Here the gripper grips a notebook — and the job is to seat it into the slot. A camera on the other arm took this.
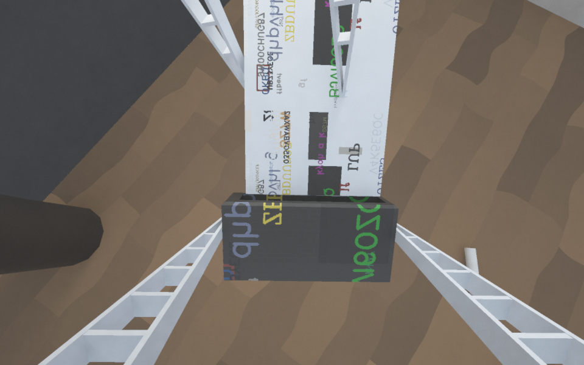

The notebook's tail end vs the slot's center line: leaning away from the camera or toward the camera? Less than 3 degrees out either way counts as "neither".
neither
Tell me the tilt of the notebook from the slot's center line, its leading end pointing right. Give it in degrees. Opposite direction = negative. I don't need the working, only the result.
0
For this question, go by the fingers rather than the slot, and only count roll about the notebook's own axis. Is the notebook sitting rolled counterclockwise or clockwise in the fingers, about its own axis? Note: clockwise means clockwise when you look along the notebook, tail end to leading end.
Counterclockwise
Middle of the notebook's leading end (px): (312, 194)
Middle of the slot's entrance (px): (312, 198)
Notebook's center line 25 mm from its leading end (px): (314, 147)
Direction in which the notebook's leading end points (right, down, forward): [-0.03, 0.98, 0.19]
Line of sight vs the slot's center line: 75 degrees
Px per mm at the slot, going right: 1.9
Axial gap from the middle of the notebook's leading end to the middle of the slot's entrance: 2.1 mm
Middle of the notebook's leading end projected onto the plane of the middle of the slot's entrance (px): (312, 197)
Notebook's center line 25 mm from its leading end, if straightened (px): (314, 147)
